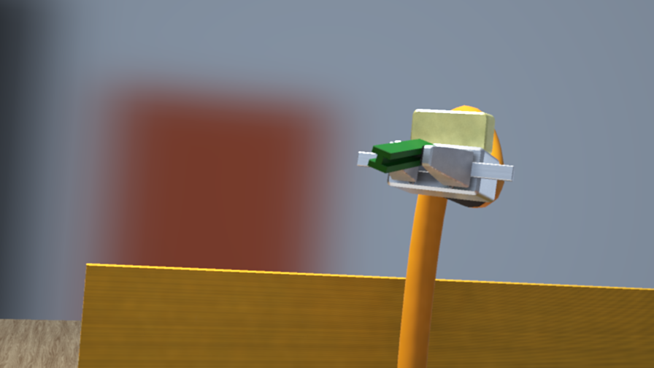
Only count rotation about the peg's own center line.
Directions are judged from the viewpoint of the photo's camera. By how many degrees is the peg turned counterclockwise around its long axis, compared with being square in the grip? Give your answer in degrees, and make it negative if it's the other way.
-15
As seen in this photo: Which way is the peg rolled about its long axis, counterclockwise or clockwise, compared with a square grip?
Clockwise
